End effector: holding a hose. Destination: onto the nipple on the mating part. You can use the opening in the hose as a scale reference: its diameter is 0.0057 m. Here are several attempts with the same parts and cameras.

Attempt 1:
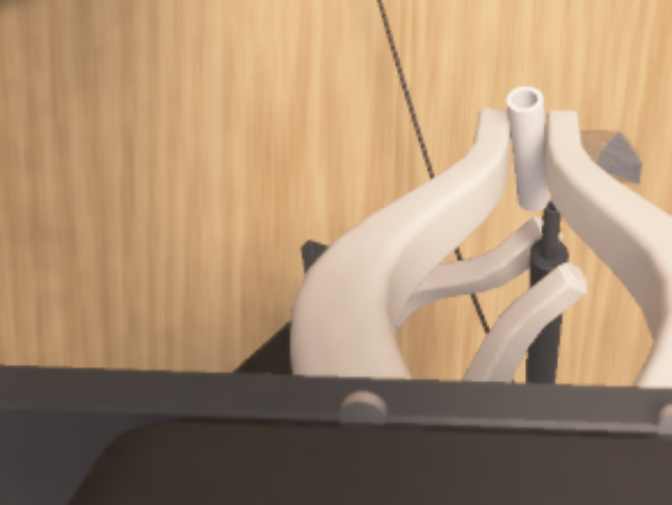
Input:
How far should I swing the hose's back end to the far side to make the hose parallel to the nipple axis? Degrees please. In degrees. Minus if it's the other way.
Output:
3
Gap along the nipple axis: 2.6 mm

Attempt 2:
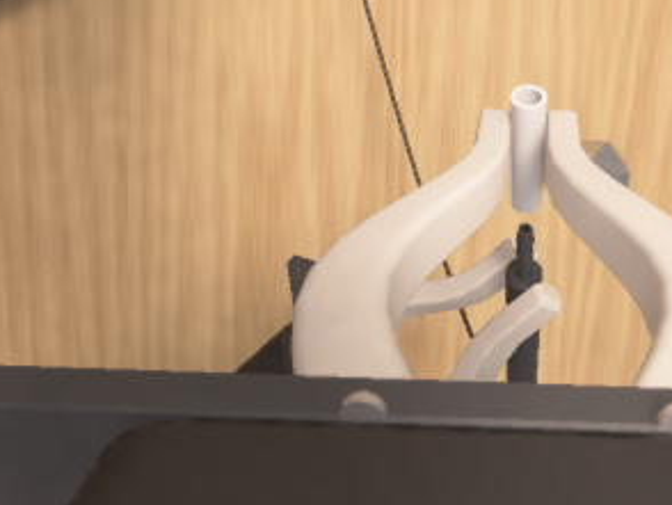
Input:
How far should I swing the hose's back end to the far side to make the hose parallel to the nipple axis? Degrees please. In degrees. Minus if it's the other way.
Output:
0
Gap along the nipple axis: 11.2 mm

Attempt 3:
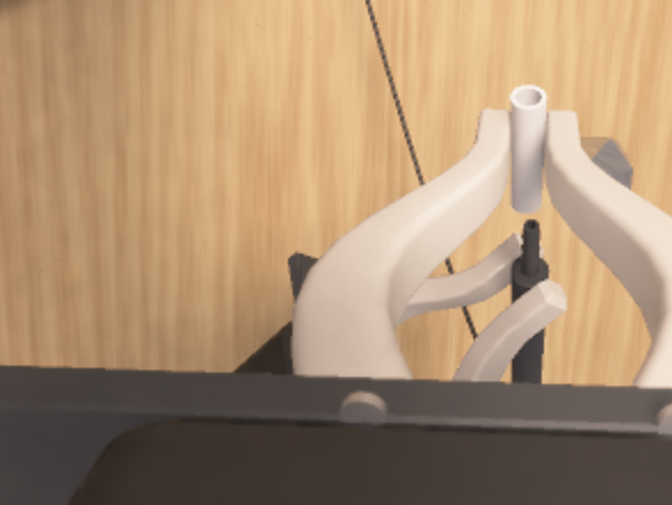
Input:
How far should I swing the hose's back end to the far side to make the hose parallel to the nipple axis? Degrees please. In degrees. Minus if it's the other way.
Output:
0
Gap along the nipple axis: 7.7 mm

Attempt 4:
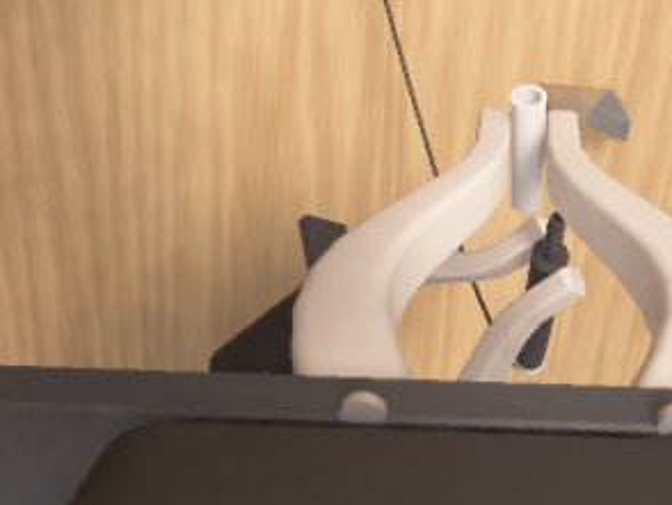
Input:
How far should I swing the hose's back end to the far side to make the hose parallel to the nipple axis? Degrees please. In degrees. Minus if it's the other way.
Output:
-7
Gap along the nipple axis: 6.8 mm

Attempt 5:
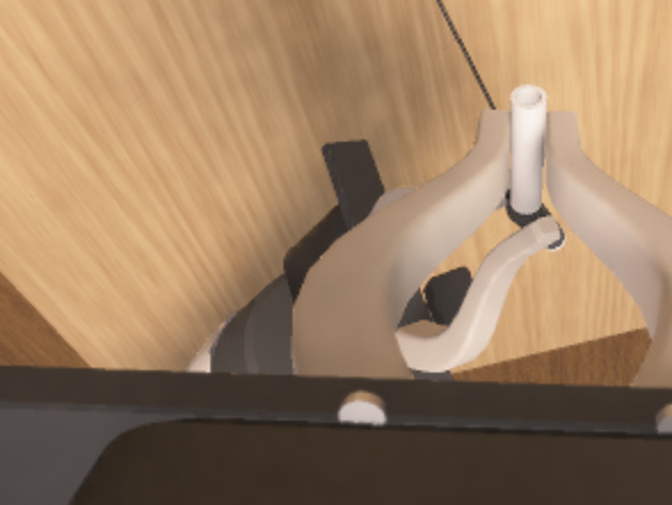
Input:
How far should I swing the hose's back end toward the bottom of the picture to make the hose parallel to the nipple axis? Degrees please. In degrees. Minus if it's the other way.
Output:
30
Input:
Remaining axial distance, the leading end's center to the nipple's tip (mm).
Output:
Can't tell exactly from nearly end-on: roughly 4 to 23 mm. A look from the side would settle it.

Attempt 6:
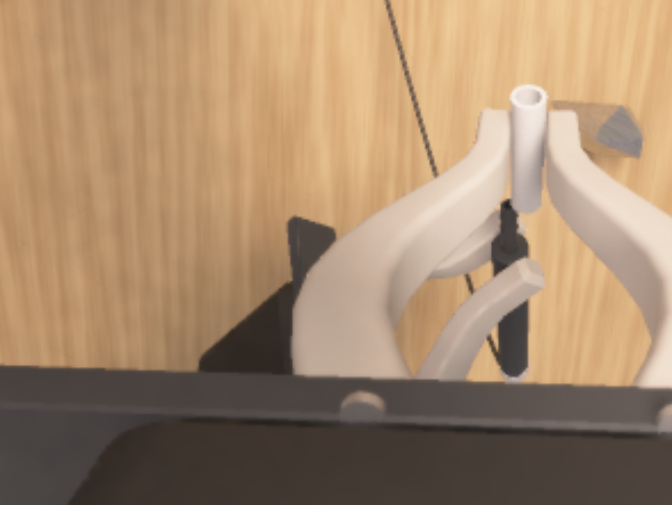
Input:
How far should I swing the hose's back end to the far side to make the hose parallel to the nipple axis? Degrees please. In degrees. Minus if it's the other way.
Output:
-4
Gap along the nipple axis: 5.0 mm

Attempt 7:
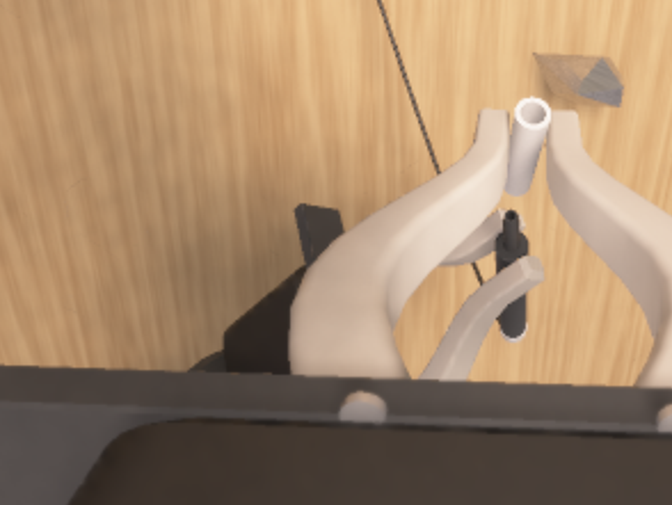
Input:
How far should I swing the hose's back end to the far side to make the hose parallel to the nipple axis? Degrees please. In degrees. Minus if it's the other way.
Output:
4
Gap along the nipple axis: 20.7 mm

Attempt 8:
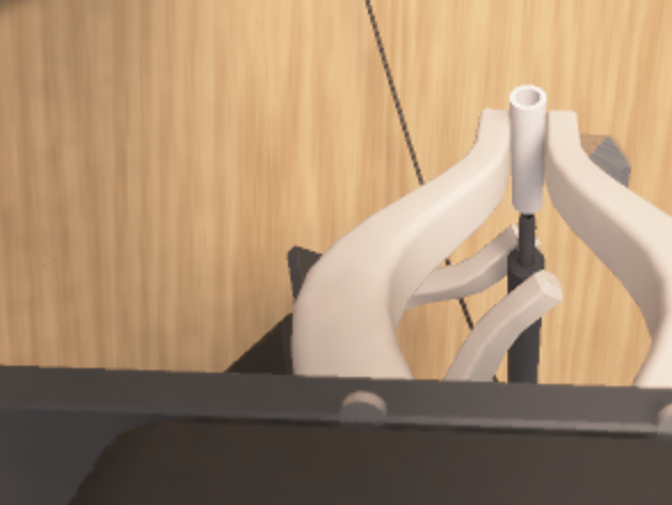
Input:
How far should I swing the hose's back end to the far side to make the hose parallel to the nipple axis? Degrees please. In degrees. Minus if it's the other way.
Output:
0
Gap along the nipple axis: 7.4 mm
